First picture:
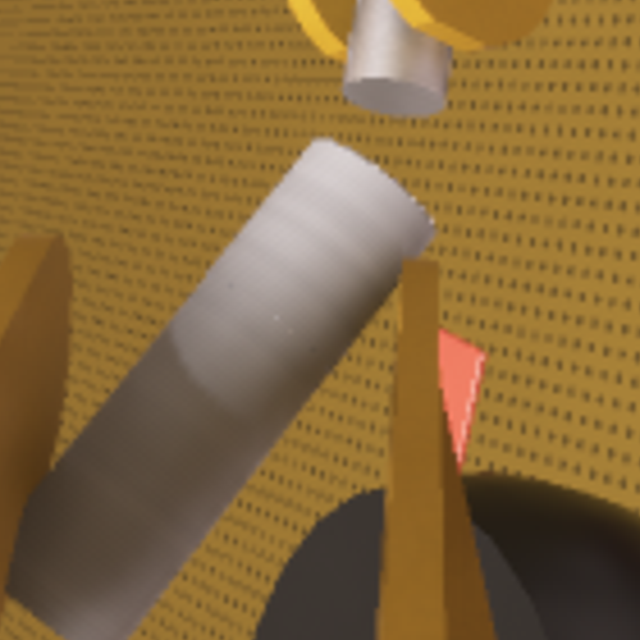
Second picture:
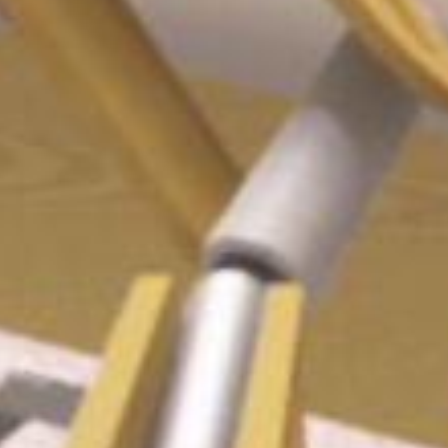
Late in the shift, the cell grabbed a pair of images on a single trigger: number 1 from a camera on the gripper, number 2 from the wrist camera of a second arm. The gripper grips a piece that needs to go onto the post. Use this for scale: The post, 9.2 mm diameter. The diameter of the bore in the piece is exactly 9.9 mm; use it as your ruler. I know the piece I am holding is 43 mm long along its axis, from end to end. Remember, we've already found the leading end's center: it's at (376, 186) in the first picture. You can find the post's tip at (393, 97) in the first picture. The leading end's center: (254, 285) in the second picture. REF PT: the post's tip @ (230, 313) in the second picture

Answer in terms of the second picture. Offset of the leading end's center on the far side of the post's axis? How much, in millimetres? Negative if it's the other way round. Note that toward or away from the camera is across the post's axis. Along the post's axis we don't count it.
0.6
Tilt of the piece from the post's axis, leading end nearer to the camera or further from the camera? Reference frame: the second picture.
further
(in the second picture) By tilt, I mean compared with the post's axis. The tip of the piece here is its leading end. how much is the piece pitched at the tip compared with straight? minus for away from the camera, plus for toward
-24.5°
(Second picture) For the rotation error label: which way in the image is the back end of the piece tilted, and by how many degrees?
Right, 15.7°
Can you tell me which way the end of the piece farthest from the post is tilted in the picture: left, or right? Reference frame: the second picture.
Right
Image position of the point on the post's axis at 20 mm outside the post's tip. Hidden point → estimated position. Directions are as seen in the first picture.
(358, 322)
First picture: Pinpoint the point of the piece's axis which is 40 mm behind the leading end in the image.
(67, 580)
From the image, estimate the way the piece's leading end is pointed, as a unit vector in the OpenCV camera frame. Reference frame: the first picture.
[0.58, -0.73, 0.36]
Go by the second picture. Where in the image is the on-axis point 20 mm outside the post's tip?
(251, 224)
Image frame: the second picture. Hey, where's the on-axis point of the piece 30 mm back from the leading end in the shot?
(363, 105)
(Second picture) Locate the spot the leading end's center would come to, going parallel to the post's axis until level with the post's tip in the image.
(247, 321)
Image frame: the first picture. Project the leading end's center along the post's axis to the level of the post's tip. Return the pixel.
(388, 104)
